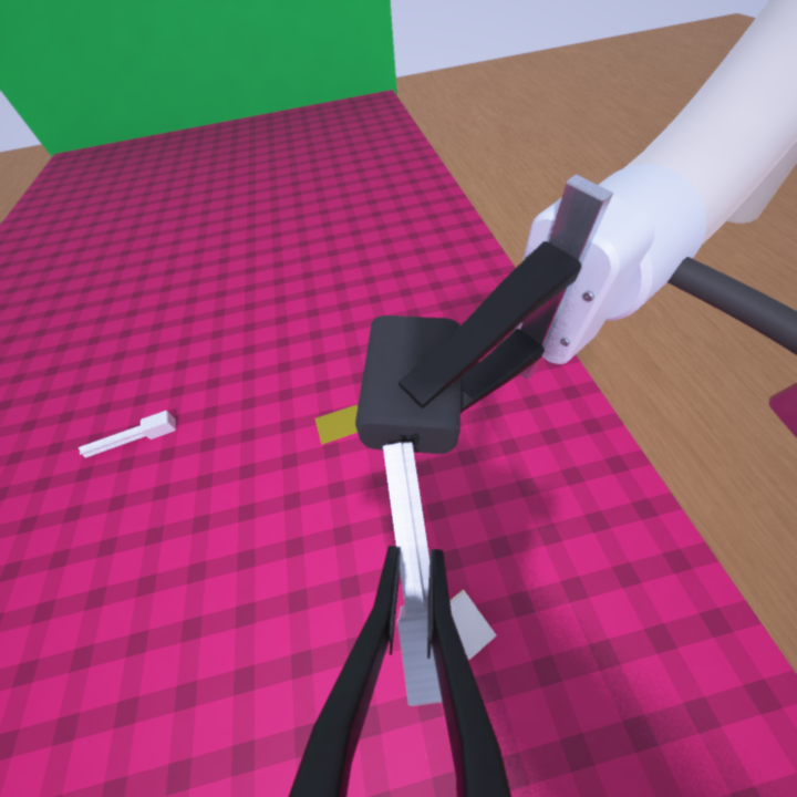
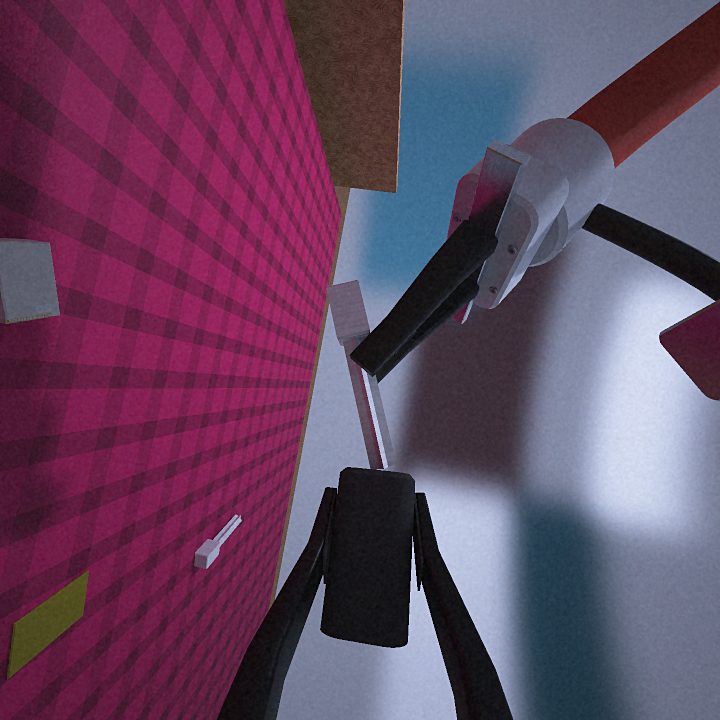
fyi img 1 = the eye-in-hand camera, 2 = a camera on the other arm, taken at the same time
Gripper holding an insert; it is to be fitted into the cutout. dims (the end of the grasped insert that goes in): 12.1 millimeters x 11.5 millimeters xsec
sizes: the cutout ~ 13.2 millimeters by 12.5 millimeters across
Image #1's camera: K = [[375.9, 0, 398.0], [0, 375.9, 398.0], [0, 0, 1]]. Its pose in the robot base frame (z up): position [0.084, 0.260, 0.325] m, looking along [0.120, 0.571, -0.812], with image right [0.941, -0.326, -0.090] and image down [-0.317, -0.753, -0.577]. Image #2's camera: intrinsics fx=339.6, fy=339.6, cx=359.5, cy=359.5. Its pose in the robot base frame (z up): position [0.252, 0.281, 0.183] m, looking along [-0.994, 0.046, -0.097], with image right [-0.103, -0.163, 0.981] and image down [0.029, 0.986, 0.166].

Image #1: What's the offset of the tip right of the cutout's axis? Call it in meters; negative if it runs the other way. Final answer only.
-0.006
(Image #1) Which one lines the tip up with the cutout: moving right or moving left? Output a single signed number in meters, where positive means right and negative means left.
0.006
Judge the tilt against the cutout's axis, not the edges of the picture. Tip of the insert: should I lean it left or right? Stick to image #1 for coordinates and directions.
Right.
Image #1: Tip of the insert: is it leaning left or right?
Left.
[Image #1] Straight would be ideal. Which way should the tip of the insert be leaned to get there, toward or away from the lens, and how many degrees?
Away from the lens, 17°
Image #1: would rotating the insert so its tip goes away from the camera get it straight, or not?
yes
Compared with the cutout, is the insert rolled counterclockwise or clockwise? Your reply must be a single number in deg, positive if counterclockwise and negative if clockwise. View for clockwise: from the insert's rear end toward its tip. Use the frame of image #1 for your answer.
2
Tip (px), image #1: (396, 445)
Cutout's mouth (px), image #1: (411, 439)
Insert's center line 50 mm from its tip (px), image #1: (414, 574)
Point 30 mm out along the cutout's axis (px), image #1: (406, 511)
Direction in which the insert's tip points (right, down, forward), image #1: [-0.14, -0.96, 0.22]
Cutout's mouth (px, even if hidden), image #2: (380, 473)
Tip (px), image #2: (383, 467)
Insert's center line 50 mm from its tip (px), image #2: (360, 363)
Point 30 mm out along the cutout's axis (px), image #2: (385, 407)
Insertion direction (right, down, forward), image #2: [-0.11, 0.92, -0.38]
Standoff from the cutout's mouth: 0.003 m
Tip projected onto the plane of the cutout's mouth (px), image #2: (383, 474)
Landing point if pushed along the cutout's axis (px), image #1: (397, 437)
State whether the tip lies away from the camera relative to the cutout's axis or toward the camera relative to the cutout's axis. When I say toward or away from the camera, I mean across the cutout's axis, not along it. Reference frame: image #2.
Away
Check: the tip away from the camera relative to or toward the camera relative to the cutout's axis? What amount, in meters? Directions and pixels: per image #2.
Away, 0.006 m
